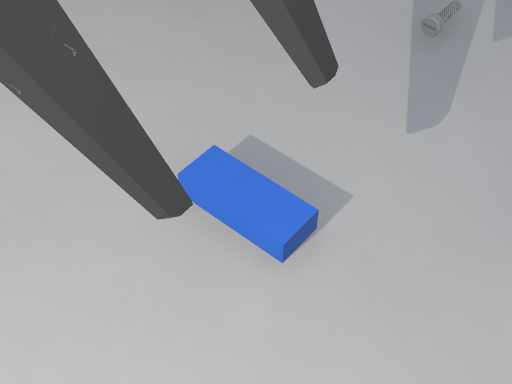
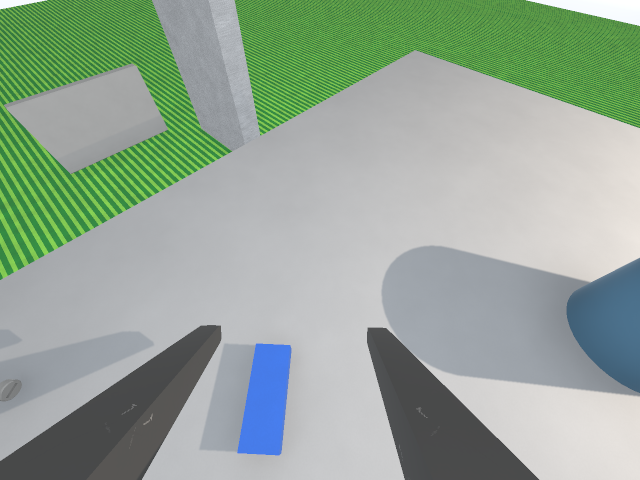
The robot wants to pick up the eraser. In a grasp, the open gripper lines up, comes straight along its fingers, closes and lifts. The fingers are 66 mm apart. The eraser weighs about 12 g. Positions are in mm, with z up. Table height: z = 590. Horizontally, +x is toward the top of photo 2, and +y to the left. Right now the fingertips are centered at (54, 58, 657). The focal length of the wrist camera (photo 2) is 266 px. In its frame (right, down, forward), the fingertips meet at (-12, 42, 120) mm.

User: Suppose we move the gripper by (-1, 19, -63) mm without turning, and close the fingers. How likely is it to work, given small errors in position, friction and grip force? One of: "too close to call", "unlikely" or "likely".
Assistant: likely
